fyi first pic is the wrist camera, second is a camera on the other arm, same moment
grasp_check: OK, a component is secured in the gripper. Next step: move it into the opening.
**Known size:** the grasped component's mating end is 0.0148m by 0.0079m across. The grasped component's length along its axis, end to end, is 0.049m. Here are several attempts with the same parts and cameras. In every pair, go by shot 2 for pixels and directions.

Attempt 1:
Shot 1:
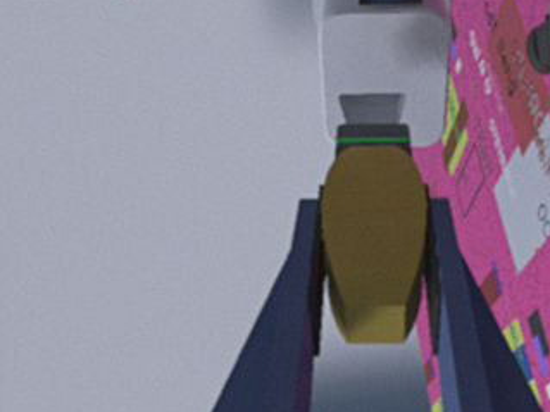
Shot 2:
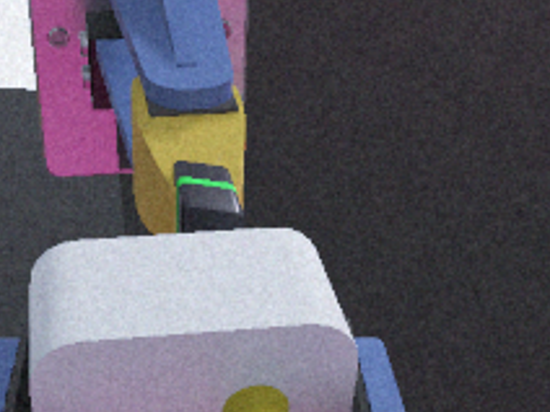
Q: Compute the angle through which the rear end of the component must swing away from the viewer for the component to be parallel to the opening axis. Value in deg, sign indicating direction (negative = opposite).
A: 0
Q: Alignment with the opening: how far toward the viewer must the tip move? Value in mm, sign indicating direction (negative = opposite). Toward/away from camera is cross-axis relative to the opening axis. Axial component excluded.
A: 0.0

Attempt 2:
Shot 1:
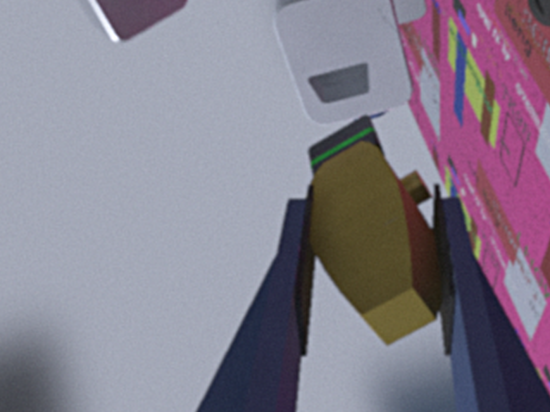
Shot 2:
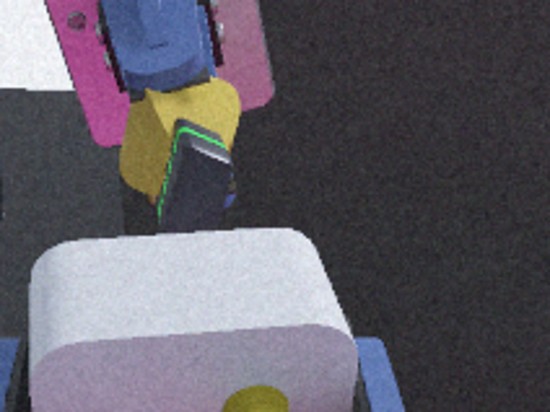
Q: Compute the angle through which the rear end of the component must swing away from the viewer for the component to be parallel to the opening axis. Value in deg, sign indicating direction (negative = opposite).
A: -7
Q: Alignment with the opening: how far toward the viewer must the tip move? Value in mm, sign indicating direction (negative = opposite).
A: 0.0

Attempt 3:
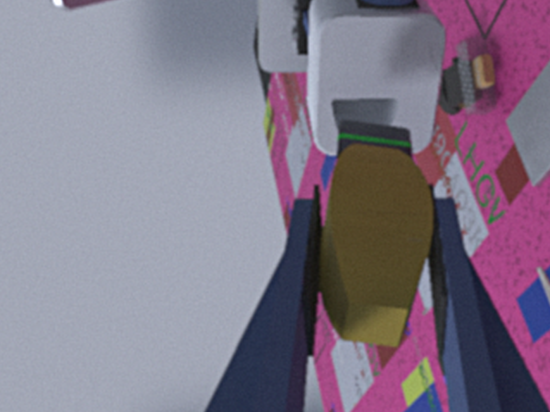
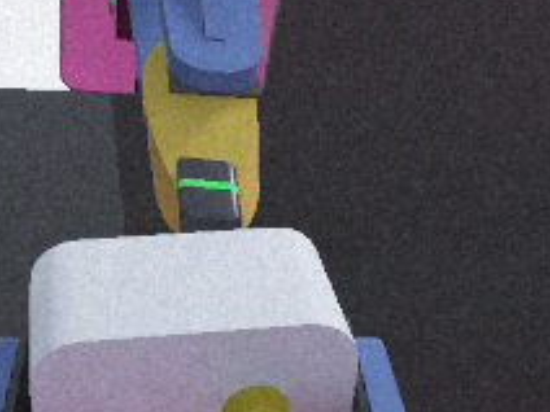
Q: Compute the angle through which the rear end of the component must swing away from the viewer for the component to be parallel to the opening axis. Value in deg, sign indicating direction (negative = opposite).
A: 7
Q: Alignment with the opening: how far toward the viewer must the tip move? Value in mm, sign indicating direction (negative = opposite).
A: -0.1

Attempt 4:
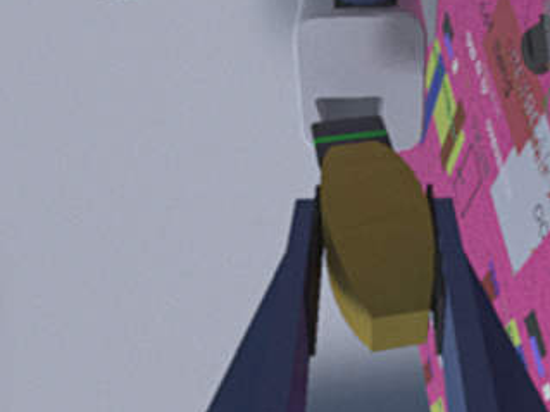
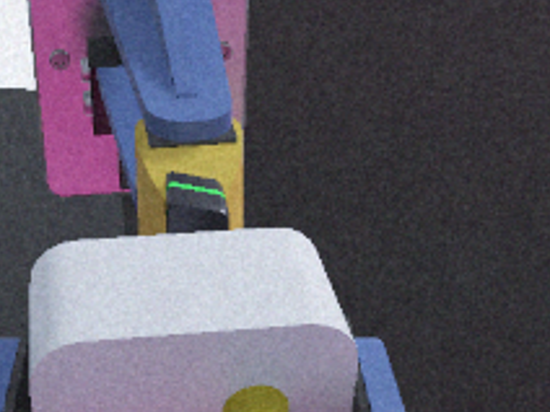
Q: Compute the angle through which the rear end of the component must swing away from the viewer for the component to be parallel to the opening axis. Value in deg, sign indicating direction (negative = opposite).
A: -11
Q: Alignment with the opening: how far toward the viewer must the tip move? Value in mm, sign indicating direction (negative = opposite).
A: -0.7

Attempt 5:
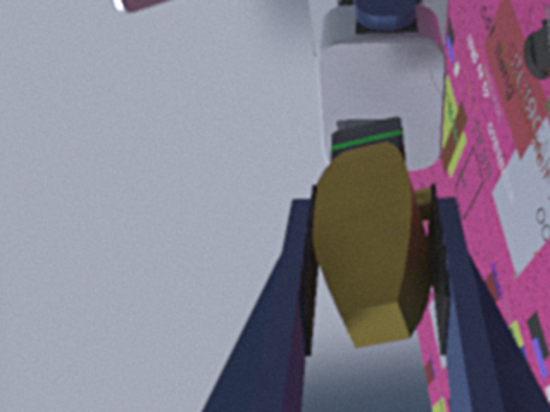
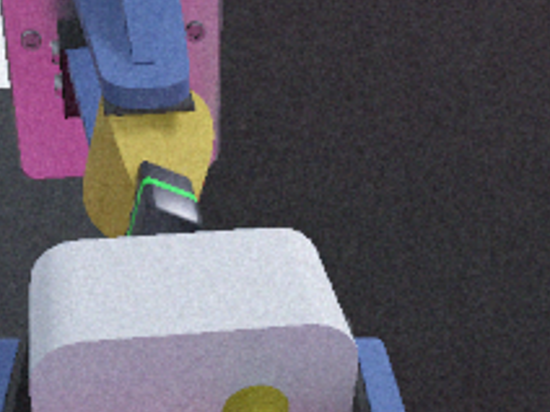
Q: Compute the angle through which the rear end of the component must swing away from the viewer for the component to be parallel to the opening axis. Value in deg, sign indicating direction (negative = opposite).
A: 0
